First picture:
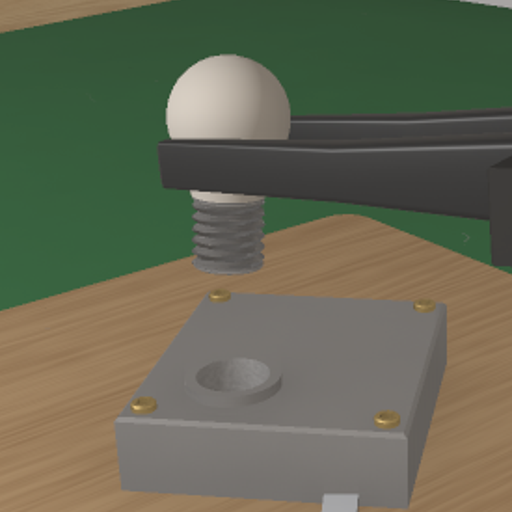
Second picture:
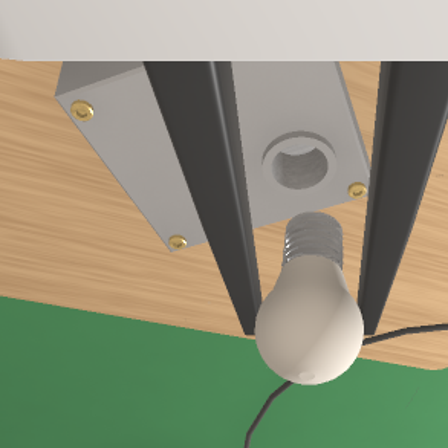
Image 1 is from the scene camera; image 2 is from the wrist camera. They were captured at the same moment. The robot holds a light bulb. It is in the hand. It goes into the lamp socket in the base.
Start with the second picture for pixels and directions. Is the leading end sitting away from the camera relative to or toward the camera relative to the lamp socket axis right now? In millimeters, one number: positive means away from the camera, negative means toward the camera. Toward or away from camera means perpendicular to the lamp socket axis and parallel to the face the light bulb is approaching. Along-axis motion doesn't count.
-2.0
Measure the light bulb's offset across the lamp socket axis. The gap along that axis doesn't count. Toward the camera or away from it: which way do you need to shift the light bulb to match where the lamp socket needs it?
Away
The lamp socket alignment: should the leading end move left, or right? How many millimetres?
left, 2.2 mm
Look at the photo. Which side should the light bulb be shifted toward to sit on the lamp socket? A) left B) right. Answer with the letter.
A
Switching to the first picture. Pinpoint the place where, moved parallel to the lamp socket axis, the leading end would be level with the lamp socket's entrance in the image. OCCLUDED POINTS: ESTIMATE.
(236, 379)
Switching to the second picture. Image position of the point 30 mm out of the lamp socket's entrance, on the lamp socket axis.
(307, 237)
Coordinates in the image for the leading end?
(314, 231)
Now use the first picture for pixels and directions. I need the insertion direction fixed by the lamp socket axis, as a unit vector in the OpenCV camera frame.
[0.00, 0.92, 0.39]
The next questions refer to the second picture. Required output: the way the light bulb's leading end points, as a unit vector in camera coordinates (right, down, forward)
[0.03, -0.81, 0.58]
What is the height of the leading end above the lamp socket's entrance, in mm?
29.8 mm
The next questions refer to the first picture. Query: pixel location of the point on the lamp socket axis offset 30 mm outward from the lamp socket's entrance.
(225, 260)
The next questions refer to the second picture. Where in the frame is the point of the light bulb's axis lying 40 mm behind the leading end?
(308, 346)
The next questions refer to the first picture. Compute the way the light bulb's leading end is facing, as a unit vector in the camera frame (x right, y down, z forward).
[-0.05, 0.95, 0.29]
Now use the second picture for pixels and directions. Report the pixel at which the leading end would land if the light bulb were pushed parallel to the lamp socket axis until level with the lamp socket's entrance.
(306, 161)
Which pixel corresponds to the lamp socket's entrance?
(299, 167)
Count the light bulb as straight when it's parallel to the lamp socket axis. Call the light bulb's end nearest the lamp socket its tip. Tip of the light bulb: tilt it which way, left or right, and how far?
6.8° to the left
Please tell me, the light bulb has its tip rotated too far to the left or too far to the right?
Too far to the right.
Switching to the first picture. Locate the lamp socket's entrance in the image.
(233, 374)
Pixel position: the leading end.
(228, 265)
